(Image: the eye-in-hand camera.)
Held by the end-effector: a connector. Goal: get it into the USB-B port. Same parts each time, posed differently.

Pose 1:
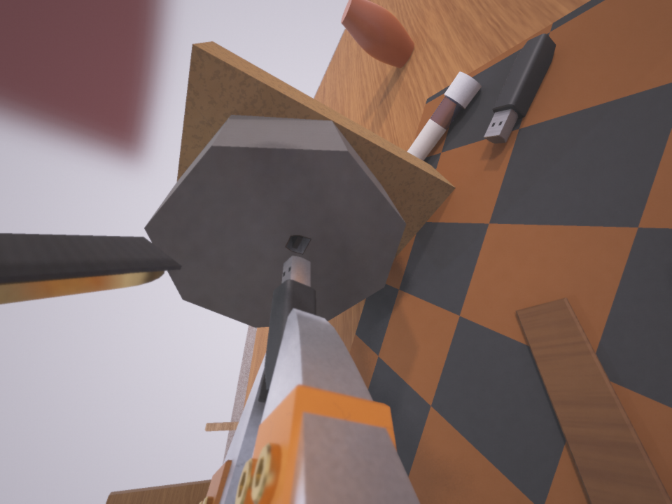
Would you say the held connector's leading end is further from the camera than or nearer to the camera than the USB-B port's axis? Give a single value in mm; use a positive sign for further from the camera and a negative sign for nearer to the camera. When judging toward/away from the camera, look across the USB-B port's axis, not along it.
-1.4
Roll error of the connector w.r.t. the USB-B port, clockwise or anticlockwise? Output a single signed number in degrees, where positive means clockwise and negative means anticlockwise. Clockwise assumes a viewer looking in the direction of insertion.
13
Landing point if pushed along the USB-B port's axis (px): [295, 241]

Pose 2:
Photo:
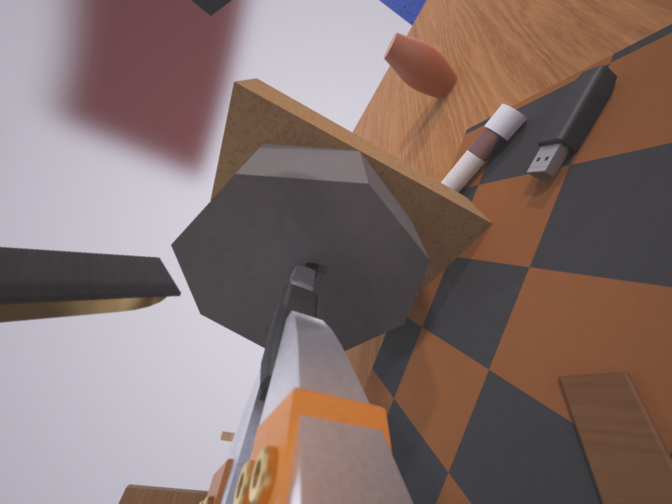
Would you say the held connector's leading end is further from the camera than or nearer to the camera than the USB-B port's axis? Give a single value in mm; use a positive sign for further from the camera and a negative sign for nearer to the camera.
-1.3
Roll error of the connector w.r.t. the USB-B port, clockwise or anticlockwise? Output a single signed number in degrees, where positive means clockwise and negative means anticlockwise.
1
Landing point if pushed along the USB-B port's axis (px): [303, 268]

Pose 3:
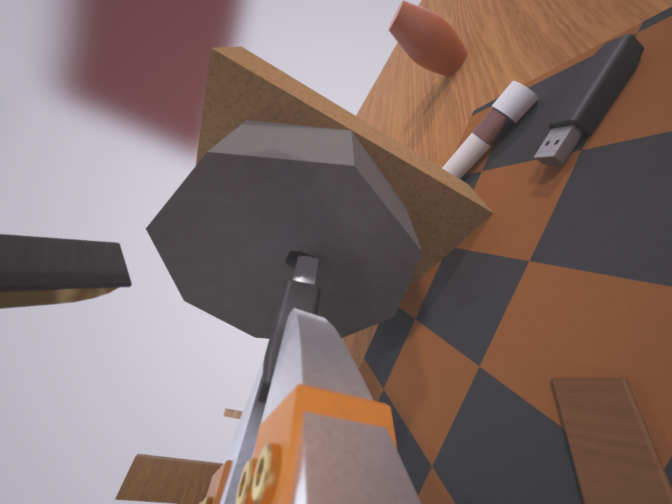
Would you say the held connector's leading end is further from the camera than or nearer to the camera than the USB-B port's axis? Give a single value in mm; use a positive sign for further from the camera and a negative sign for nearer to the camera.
-1.8
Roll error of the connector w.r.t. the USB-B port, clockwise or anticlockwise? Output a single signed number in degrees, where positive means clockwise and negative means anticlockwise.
-12
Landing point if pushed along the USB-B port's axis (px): [307, 258]

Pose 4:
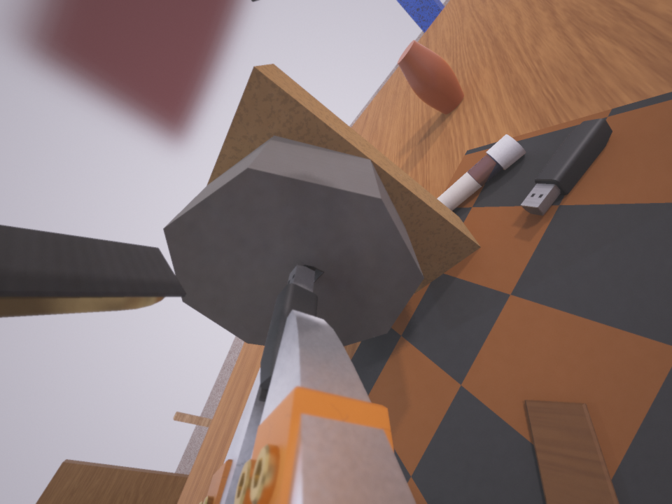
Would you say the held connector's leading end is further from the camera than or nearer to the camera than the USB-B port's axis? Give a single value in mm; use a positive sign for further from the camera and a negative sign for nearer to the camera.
-2.0
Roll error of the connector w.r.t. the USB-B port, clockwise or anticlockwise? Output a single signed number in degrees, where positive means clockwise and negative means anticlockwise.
0
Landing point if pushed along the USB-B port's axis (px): [302, 269]

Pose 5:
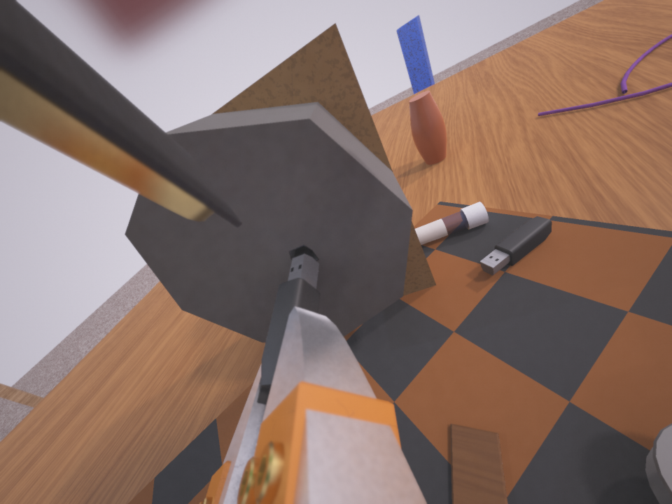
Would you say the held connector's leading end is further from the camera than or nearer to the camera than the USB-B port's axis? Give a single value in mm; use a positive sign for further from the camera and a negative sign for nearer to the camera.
1.1
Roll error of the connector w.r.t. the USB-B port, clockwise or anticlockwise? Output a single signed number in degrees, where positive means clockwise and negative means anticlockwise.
-4
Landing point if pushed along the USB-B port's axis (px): [305, 258]
